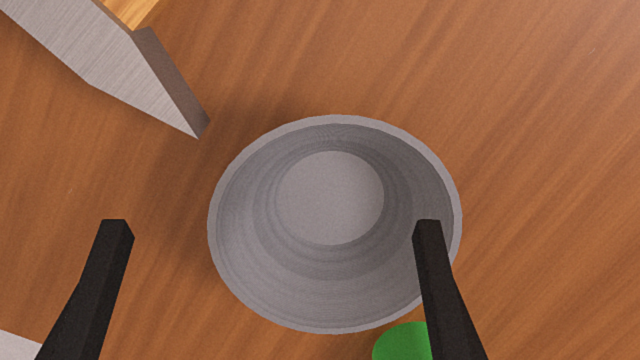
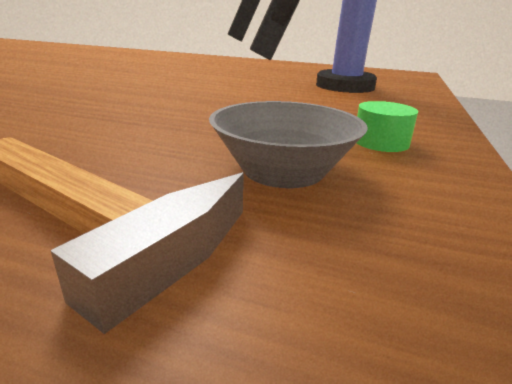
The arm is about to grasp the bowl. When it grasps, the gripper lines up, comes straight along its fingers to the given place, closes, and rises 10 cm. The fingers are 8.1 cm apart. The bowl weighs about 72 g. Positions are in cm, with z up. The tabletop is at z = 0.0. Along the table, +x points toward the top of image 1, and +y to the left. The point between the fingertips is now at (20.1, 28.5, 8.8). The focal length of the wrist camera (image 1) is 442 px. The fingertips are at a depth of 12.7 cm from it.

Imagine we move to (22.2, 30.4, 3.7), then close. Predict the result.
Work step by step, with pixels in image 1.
Open fingertips: (120, 109) and (339, 110)
Their height above the table: 3.7 cm
Way in: a finger hits the bowl at (352, 125).
Answer: A finger hits the bowl on the way in.

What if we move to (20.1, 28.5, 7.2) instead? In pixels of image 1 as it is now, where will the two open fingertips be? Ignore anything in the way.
(149, 203) and (403, 203)
